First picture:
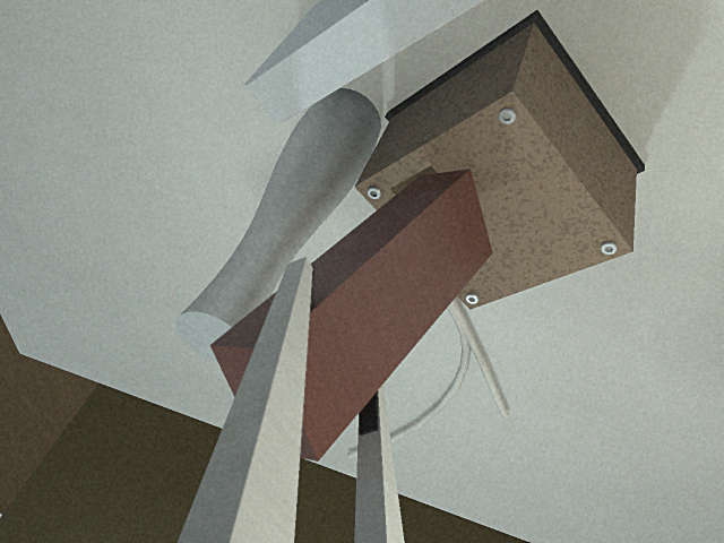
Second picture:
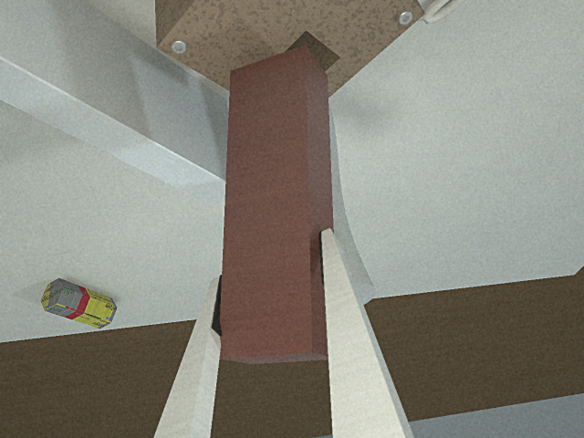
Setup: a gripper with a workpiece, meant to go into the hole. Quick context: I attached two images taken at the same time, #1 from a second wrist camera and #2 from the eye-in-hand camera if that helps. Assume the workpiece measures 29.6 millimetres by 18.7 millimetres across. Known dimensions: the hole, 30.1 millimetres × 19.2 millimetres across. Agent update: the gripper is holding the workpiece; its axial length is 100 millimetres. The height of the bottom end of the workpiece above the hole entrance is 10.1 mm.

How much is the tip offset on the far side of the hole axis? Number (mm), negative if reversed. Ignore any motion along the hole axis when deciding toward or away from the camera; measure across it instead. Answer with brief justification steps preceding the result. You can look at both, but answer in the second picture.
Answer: The second picture: tip at (279, 73), hole at (295, 71)
The first picture: tip at (456, 214), hole at (436, 207)
Let g be the gap along the axis, d the offset away from the second picture's camera, and s the offset to the right in the second picture
s ≈ -6.1 mm
In the second picture it looks -0.9 mm out along the axis: 0.64 g + 0.77 d + 0.02 s = -0.9
In the first picture it looks 6.7 mm across the axis (right is positive): -0.93 d + 0.35 s = 6.7
Solving: g = 10.2 mm, d = -9.5 mm
Answer: -9.5
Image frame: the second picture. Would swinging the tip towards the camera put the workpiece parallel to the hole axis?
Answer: no
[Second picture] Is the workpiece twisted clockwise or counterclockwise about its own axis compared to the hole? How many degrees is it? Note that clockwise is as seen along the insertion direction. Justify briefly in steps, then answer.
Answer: Across its tip, its midline runs from (244, 84) to (317, 61)
Matched to the hole, that would run from (252, 90) to (309, 54)
So it's rolled about 18° clockwise
Answer: clockwise, 18°
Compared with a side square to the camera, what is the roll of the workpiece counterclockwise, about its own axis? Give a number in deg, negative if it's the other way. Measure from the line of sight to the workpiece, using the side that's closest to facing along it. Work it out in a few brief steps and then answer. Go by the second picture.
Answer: Across its tip, its midline runs from (244, 84) to (317, 61)
Square to the camera, that would run from (238, 72) to (320, 73)
So it's rolled about 28° counterclockwise
Answer: 28
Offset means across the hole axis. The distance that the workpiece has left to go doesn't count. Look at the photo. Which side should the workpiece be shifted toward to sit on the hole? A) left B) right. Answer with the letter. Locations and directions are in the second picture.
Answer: B
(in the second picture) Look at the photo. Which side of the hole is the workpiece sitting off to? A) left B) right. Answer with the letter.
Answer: A
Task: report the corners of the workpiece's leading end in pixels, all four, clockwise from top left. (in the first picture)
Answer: (419, 175), (470, 168), (492, 252), (443, 255)
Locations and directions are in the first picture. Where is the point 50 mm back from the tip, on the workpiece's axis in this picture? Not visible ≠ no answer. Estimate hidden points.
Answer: (378, 290)
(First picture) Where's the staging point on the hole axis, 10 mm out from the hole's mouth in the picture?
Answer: (430, 226)
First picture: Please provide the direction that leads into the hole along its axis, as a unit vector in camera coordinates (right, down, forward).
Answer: [0.31, -0.68, 0.66]
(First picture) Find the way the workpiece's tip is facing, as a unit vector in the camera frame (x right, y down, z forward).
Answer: [0.53, -0.48, 0.70]
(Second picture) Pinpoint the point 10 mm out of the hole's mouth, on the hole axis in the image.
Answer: (300, 88)
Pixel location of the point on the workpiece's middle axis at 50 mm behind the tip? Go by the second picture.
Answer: (279, 201)
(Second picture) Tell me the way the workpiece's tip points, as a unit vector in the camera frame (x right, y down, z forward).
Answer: [-0.01, -0.93, 0.36]
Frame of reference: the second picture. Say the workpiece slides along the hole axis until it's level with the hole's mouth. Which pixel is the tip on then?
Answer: (275, 55)
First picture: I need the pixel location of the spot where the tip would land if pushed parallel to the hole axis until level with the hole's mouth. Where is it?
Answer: (462, 195)
